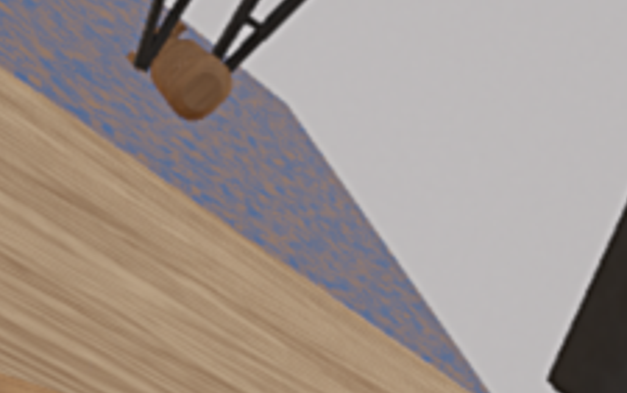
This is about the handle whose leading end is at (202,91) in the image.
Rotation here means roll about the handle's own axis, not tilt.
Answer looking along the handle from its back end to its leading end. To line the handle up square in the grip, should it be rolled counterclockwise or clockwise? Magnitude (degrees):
17 degrees clockwise

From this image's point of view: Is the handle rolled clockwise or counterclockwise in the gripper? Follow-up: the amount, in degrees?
17 degrees clockwise

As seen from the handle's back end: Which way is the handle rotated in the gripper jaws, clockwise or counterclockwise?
counterclockwise

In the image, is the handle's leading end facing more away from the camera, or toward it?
toward

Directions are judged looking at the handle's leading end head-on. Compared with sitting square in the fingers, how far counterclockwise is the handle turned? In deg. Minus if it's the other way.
-17
